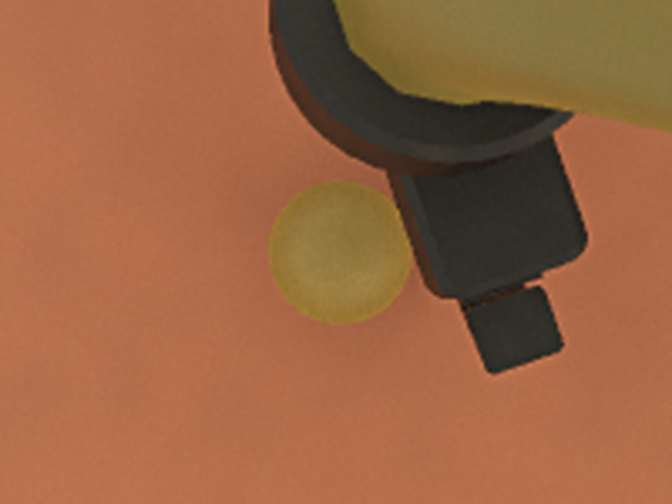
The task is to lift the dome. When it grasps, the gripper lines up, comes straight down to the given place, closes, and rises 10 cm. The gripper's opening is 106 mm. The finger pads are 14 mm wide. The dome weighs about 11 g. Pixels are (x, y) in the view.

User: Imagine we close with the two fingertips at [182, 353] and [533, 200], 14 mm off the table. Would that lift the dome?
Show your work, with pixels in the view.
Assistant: Way in: clear.
The fingers overlap it by 7 mm from their tips.
They meet a corner or a slope.
That's too steep for friction to hold.
Answer: No.
